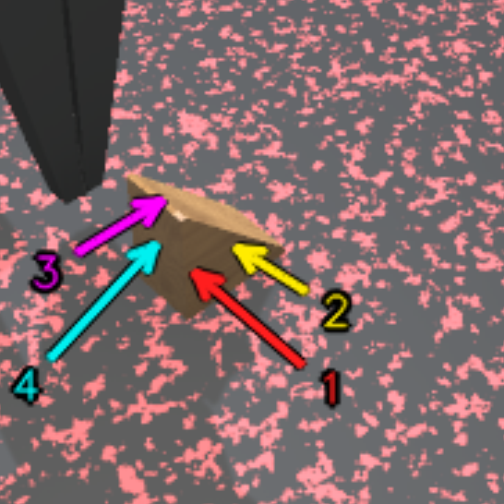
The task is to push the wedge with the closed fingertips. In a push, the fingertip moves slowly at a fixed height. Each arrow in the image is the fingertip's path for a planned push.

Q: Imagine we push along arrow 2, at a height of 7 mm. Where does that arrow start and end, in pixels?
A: From (304, 290) to (238, 248)

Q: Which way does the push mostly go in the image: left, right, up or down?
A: left

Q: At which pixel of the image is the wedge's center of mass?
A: (195, 241)

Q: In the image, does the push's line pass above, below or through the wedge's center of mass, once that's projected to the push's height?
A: Above it

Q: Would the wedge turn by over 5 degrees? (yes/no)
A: yes
